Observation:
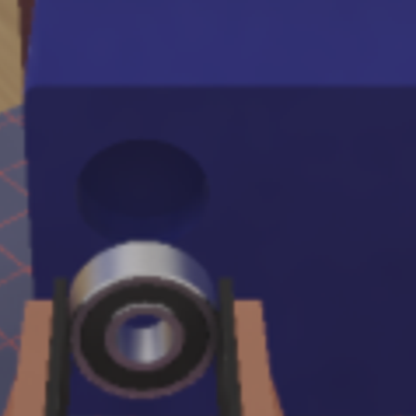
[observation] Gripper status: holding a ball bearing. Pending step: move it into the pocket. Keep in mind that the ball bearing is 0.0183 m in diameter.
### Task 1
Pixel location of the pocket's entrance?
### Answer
(142, 194)
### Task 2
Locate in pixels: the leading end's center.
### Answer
(141, 305)
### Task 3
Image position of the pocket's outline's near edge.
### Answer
(142, 139)
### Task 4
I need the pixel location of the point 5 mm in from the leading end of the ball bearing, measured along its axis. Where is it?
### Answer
(143, 328)
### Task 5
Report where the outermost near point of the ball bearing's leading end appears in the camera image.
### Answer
(141, 242)
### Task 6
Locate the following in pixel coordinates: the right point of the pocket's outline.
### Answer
(209, 194)
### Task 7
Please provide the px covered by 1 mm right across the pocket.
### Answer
7.0
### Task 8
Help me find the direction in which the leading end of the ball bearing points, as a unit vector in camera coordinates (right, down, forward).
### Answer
[-0.04, -0.48, 0.88]
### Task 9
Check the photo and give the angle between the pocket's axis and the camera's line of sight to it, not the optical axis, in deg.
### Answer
36
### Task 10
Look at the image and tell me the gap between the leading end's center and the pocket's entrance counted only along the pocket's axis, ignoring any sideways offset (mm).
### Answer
29.6
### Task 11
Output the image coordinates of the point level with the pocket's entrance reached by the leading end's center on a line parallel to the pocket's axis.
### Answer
(142, 167)
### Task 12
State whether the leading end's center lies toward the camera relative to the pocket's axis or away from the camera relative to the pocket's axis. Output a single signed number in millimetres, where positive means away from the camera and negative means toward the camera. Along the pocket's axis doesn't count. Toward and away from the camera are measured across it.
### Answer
-4.7
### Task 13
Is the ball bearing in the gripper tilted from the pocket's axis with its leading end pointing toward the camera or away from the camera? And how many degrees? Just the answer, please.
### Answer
7° away
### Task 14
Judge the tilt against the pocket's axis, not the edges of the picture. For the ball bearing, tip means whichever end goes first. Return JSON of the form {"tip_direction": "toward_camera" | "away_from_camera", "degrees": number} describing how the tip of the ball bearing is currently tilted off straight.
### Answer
{"tip_direction": "away_from_camera", "degrees": 7}
